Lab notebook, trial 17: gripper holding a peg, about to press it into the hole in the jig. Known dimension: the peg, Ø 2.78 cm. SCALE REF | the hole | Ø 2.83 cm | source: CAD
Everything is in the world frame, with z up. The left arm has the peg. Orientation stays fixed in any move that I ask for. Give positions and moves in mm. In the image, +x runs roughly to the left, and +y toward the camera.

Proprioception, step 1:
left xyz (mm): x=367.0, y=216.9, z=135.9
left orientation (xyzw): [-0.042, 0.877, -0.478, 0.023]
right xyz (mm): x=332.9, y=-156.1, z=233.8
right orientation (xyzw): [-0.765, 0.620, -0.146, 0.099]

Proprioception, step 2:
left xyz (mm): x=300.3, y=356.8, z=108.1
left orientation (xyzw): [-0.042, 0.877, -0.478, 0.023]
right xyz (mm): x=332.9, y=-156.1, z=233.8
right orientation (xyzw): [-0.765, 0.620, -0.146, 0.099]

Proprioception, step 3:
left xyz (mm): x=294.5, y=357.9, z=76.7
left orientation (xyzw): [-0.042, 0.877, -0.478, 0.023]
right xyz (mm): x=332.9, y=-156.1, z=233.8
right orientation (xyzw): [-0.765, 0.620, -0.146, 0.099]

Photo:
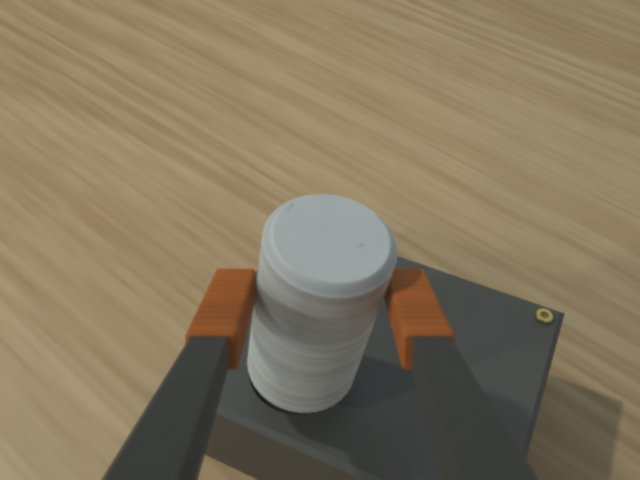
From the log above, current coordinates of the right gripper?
x=332.9, y=-156.1, z=233.8
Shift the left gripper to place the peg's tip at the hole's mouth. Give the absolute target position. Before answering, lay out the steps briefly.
Now at x=294.5, y=357.9, z=76.7
Move by x=0.9, y=-4.5, z=-8.1
x: 294.5 + 0.9 = 295.4
y: 357.9 - 4.5 = 353.4
z: 76.7 - 8.1 = 68.6
Final answer: x=295.4, y=353.4, z=68.6
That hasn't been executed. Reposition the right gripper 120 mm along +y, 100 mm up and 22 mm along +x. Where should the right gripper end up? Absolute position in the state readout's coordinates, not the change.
x=354.9, y=-36.1, z=333.8
